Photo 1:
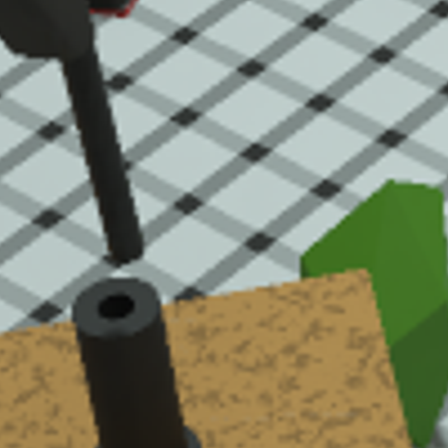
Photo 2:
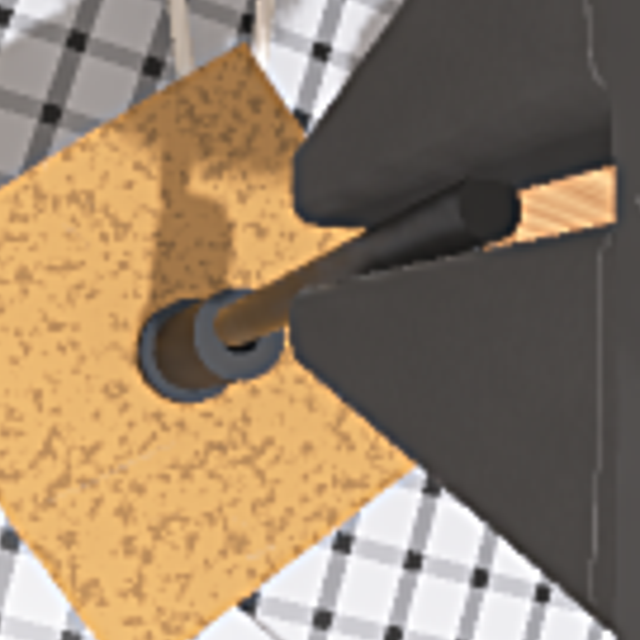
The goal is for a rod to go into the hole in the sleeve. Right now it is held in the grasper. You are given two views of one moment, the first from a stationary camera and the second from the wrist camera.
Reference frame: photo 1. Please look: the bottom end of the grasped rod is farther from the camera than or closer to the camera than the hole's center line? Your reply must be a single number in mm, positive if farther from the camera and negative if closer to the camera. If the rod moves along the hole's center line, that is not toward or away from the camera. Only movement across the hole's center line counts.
-2.2

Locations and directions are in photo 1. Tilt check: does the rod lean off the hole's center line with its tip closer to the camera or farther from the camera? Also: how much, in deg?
0.8° farther

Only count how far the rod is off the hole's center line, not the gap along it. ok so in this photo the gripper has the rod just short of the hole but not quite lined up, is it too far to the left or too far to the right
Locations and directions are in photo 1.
too far to the right

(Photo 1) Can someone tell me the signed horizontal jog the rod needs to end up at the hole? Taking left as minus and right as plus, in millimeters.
-3.1 mm

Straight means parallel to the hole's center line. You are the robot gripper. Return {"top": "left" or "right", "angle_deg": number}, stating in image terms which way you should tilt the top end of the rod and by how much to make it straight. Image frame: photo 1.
{"top": "right", "angle_deg": 2.3}

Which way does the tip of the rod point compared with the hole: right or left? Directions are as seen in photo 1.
Right
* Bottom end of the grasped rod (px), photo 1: (127, 251)
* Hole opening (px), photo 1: (115, 306)
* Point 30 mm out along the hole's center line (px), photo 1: (83, 145)
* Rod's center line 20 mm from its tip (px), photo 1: (100, 144)
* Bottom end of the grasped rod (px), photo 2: (234, 325)
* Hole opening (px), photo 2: (240, 333)
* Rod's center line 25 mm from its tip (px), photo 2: (299, 294)
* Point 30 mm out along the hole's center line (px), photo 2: (309, 310)
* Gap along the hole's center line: 11.8 mm
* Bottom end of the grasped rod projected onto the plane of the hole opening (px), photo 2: (212, 333)
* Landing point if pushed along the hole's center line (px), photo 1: (139, 312)

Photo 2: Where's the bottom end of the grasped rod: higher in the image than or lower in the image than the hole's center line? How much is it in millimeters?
0.1 mm lower

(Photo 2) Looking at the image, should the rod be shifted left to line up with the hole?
No

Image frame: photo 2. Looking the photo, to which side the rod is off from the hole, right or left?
Left
